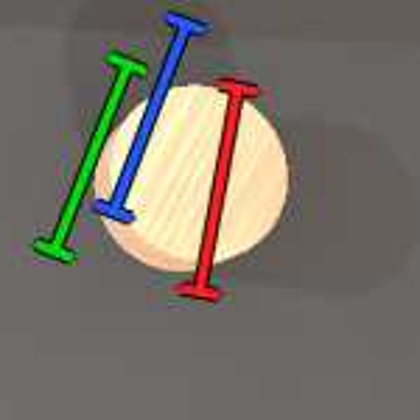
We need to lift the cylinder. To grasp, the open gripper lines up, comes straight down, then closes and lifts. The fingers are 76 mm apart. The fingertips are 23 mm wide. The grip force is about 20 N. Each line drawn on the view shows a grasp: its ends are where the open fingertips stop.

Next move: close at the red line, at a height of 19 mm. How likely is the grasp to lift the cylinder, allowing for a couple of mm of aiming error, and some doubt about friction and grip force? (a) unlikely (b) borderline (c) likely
c
